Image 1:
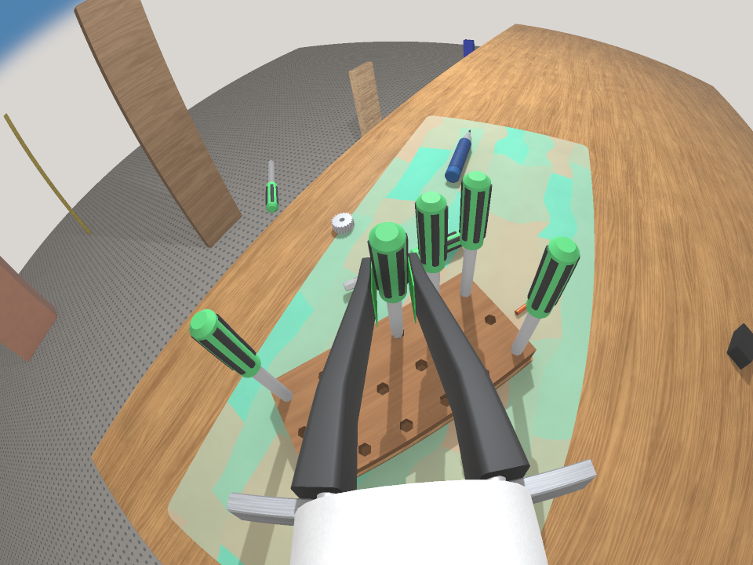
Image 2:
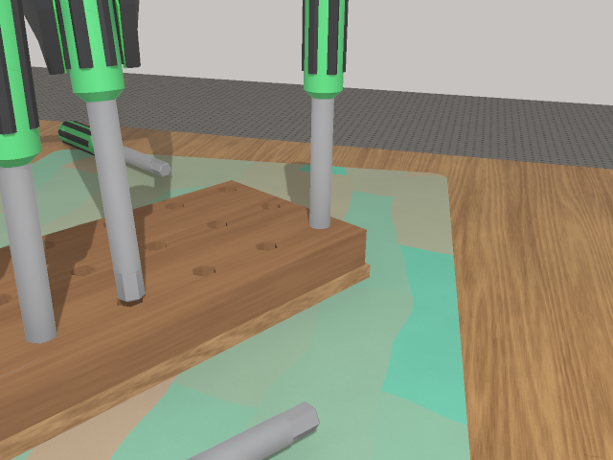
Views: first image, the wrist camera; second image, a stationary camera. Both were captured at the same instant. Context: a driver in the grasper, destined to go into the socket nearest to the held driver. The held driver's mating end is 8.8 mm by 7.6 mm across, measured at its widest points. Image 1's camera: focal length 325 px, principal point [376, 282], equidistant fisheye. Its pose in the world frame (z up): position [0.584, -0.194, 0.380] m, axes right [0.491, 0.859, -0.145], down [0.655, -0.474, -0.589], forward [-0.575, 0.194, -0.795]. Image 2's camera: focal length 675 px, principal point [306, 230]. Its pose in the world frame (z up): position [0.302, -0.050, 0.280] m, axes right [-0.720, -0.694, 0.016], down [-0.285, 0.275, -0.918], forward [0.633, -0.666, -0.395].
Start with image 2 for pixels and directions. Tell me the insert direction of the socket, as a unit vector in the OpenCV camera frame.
[-0.02, 0.92, 0.40]

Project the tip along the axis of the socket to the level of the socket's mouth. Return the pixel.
[132, 299]

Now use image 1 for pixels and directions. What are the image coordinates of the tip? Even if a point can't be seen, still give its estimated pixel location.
[397, 333]

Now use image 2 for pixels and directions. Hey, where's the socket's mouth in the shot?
[130, 300]

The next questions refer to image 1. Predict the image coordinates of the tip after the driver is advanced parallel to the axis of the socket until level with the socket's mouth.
[397, 333]

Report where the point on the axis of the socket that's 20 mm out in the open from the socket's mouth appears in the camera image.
[395, 319]

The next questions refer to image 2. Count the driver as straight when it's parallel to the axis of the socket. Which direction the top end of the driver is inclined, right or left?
It is inclined to the left.

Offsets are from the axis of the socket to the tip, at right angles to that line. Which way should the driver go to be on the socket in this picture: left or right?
left

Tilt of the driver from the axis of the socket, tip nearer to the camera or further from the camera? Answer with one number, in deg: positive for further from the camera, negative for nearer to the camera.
-8

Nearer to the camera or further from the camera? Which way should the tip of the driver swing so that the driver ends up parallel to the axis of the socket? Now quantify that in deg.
further, 8°

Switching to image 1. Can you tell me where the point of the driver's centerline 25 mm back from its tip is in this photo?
[396, 320]

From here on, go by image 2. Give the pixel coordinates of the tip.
[132, 297]

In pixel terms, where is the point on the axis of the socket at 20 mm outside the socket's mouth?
[124, 245]

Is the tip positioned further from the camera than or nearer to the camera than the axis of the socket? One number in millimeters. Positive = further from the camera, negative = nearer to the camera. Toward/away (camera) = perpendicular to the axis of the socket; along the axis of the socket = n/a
0.4

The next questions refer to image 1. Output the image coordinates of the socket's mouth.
[398, 333]

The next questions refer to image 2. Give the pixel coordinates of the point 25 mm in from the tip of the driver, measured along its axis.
[120, 225]

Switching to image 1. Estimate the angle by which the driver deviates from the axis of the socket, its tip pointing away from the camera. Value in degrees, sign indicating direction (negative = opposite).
8

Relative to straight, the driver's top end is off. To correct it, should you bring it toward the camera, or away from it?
away
